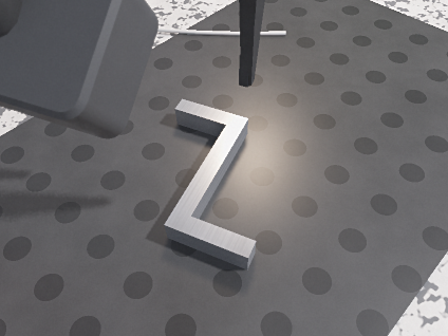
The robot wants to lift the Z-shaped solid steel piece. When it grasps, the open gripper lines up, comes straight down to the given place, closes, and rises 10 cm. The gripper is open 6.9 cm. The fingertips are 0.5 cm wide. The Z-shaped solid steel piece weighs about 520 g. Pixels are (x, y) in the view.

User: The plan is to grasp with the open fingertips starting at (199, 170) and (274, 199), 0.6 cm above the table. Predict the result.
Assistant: It's held firmly, and lifts cleanly.
